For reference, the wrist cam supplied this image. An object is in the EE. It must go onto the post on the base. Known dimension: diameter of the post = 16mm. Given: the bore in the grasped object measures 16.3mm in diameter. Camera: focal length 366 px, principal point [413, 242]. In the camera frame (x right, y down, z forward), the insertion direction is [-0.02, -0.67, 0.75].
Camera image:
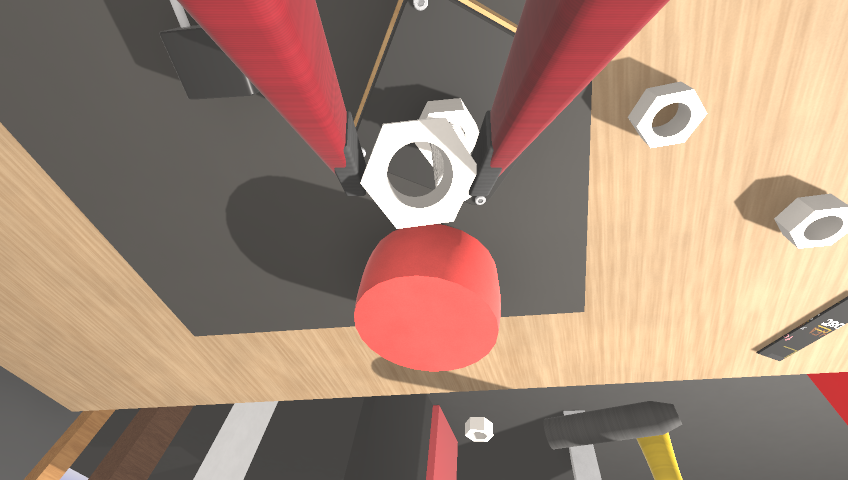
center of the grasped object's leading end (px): [415, 168]
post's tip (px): [456, 186]
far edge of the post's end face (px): [458, 202]
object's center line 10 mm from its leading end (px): [418, 173]
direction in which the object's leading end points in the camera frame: [-0.08, -0.32, 0.94]
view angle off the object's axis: 9°
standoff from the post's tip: 23.5 mm
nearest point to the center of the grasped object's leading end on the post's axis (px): [464, 227]
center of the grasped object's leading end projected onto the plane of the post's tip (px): [413, 131]
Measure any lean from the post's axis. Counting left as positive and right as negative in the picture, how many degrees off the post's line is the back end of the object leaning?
-7°
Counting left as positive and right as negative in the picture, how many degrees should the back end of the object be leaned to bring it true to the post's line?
7°
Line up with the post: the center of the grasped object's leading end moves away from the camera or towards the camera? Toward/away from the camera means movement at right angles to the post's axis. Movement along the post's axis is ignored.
away
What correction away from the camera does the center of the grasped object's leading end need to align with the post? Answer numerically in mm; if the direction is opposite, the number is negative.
24.0
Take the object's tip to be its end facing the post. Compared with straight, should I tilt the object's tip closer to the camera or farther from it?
Closer to the camera.
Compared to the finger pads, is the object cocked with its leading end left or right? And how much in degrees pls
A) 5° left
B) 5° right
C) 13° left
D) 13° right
A
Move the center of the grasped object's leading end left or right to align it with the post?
right
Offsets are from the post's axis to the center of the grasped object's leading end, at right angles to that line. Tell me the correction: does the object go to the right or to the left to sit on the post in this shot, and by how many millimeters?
To the right, 12.2 millimeters
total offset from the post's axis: 26.9 mm
